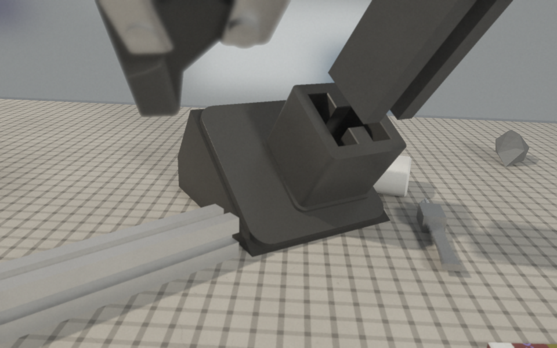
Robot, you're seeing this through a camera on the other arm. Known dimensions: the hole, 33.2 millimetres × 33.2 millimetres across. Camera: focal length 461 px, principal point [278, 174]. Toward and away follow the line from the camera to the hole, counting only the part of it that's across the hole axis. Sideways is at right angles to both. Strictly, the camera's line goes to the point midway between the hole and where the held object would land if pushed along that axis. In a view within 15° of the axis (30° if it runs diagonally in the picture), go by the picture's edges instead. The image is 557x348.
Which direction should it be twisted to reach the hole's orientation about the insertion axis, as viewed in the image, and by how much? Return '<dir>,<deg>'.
clockwise,3
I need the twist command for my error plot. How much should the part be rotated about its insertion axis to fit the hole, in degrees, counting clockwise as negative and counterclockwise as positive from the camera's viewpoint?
-3°
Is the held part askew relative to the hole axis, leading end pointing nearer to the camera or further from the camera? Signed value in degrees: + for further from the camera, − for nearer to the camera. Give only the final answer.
-3
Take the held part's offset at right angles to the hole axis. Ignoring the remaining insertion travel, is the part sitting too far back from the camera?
No.
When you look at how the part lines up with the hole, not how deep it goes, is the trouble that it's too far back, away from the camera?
No
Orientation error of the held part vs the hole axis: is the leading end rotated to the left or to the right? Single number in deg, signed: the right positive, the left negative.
-2
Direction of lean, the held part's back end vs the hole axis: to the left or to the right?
right
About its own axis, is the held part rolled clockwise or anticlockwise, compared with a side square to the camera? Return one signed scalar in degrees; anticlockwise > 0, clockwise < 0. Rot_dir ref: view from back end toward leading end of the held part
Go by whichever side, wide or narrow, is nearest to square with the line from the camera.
-33
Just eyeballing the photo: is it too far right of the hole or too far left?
It's too far right.
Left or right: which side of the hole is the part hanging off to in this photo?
right
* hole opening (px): [350, 116]
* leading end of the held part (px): [370, 95]
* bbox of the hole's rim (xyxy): [311, 91, 387, 144]
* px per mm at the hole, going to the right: 2.0
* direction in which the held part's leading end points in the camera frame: [-0.38, 0.60, 0.70]
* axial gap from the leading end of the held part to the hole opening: 20.3 mm
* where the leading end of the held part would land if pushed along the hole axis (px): [350, 125]
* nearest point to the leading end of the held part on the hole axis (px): [369, 87]
